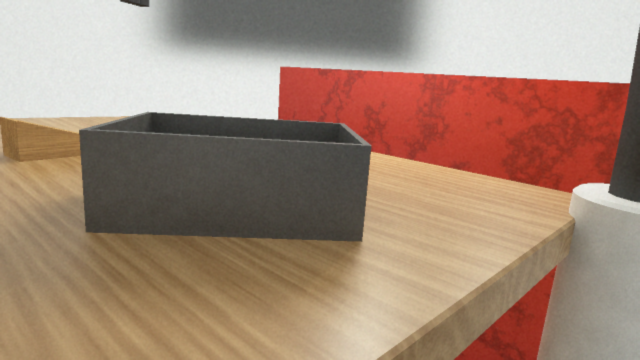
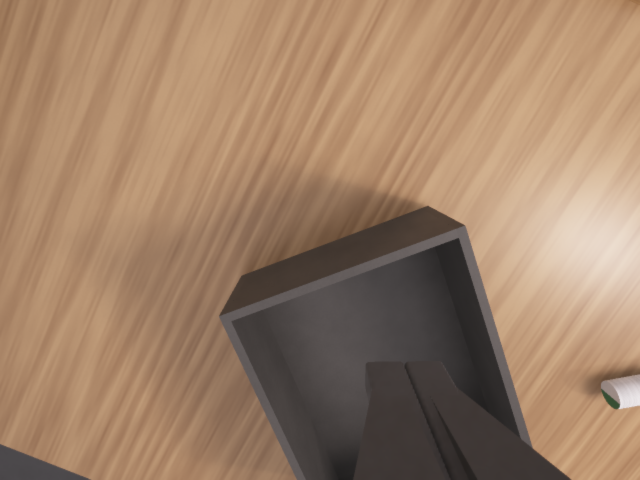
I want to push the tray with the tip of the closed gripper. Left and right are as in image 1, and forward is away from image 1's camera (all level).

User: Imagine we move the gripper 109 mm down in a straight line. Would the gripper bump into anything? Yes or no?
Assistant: Yes
